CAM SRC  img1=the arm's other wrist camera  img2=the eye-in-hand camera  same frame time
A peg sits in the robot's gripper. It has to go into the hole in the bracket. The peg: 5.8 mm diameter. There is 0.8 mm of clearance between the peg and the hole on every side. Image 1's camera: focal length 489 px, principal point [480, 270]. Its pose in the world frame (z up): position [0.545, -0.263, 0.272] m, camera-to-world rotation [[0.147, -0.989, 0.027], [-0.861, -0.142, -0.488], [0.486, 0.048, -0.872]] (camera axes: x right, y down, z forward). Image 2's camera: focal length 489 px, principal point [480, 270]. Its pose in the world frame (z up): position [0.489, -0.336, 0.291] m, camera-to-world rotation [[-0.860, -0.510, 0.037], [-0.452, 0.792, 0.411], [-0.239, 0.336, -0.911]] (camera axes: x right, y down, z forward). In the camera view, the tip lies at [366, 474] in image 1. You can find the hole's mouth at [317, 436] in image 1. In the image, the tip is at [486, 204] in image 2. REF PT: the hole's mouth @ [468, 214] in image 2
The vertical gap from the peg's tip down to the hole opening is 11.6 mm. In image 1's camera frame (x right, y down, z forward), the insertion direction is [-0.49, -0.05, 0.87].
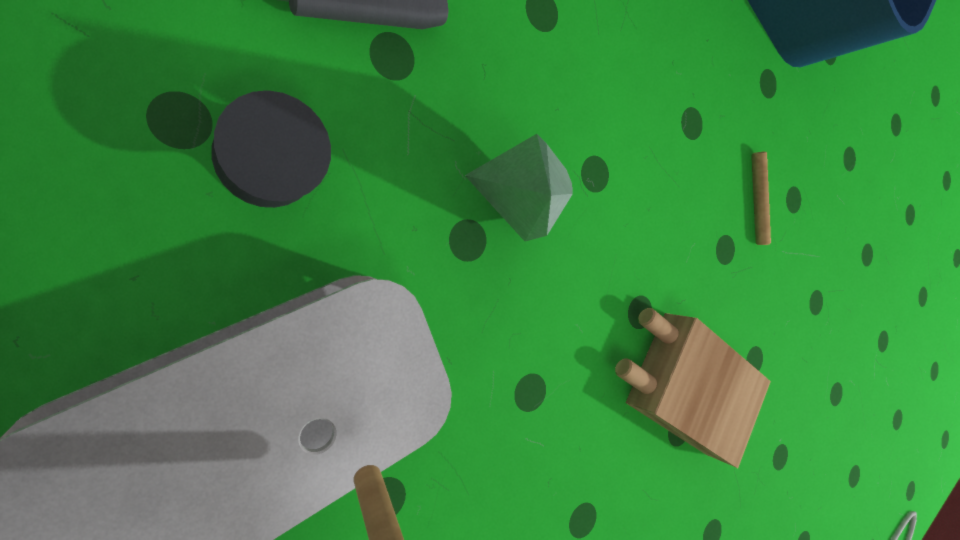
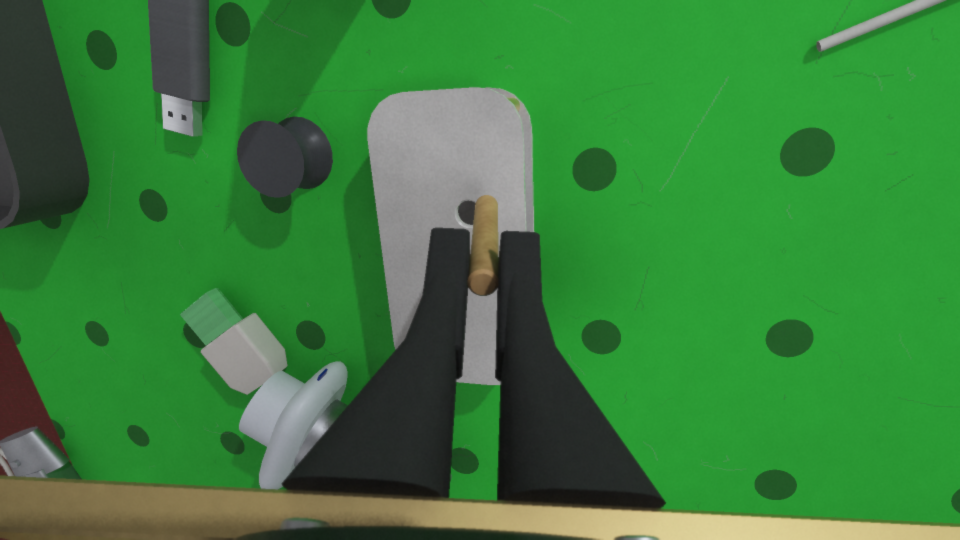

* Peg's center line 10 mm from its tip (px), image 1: [376, 508]
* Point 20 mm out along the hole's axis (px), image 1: [338, 472]
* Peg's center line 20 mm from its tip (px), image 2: [485, 238]
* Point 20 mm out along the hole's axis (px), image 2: [447, 232]
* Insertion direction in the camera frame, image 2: [0.24, -0.34, 0.91]
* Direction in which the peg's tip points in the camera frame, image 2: [0.03, -0.48, 0.87]
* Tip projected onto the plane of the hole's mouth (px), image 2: [496, 195]
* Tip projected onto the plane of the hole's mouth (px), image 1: [352, 454]

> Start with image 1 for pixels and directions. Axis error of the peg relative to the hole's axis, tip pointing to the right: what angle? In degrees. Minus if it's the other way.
+5

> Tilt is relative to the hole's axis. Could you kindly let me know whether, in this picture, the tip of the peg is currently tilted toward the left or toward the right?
The tip is tilted toward the right.

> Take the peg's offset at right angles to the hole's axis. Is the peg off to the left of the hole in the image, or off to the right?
It's off to the right.

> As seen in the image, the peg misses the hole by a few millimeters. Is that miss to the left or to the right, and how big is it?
To the right, 7.8 mm

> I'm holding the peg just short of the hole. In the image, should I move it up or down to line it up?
up

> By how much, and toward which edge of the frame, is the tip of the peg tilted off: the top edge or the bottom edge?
14° toward the top edge

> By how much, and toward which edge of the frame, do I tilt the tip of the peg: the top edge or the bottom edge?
14° toward the bottom edge
